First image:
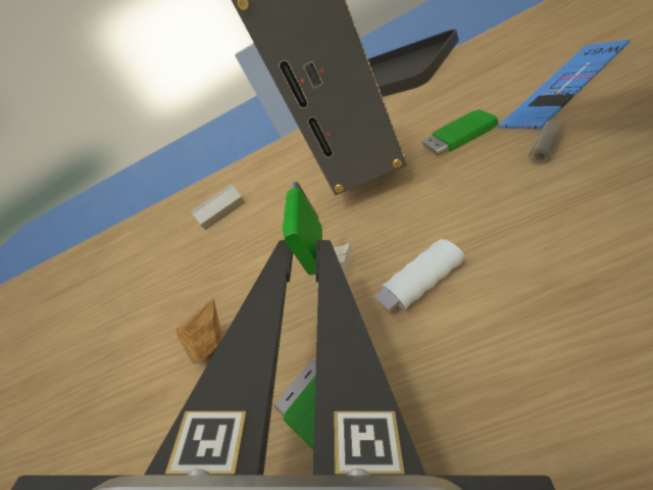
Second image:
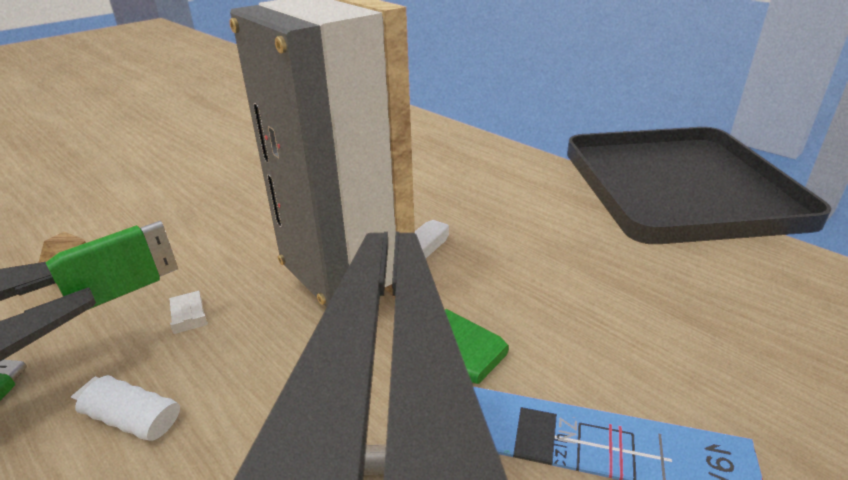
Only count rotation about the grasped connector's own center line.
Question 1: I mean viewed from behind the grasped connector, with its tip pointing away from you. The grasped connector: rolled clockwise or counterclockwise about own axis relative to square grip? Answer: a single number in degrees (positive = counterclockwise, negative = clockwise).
25.8
